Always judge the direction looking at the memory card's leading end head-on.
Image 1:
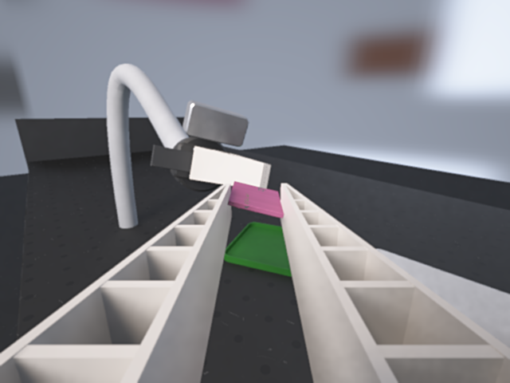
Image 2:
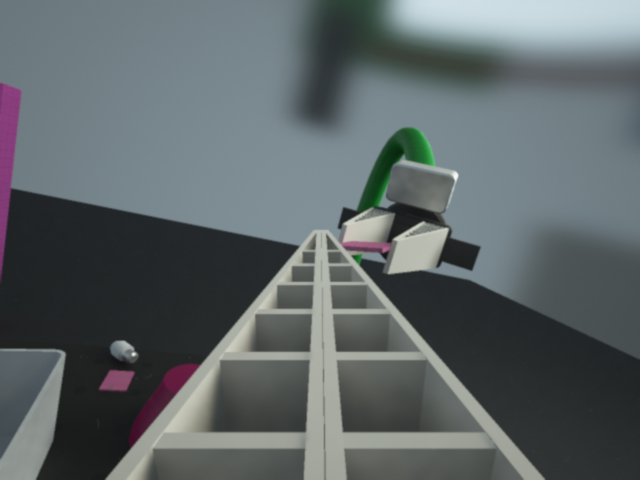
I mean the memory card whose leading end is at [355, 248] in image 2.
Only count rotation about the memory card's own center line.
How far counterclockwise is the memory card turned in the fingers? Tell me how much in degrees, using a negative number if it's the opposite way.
+14
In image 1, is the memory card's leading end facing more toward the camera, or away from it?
Away
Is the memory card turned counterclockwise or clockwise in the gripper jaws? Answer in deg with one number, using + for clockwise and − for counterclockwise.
-14
